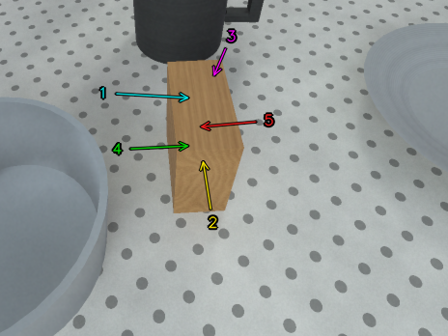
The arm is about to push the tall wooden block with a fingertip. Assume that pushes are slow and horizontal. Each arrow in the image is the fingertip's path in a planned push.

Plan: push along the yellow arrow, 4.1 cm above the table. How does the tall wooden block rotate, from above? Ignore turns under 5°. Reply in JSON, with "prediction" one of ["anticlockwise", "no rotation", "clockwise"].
{"prediction": "no rotation"}
